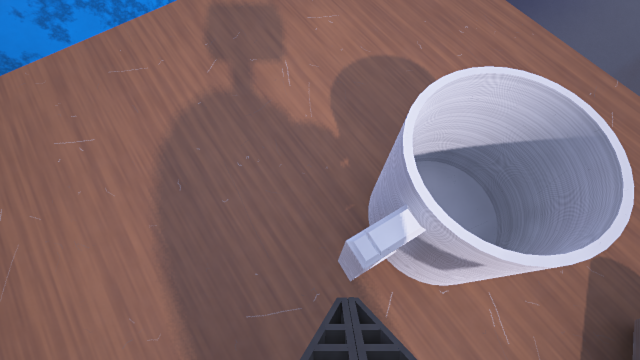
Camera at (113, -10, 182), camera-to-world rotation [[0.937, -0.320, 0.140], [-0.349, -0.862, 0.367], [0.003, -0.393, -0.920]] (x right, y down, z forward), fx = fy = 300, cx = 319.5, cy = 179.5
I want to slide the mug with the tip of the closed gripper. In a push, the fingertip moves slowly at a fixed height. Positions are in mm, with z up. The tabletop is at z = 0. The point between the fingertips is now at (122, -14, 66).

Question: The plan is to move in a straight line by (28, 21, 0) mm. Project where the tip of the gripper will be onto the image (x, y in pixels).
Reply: (392, 228)

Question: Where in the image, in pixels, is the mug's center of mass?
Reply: (448, 203)

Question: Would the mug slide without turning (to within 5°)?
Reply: No

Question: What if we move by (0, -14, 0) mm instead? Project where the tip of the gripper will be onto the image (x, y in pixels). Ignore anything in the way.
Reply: (362, 350)

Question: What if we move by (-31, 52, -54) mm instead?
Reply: (252, 236)

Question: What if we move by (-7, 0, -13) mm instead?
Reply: (328, 316)

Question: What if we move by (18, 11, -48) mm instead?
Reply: (362, 273)

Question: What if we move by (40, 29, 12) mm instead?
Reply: (419, 190)

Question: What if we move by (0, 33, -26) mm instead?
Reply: (315, 238)
